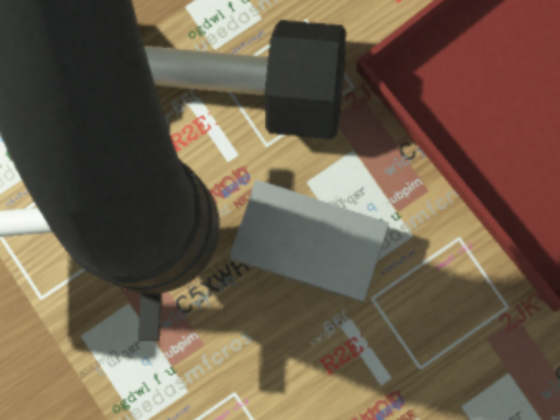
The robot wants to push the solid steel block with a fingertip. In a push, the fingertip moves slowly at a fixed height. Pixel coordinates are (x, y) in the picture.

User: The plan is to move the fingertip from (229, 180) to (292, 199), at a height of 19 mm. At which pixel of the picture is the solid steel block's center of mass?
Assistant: (310, 242)

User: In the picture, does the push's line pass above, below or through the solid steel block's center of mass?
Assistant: Above it

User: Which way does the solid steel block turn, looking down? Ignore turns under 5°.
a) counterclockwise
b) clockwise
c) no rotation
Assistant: b
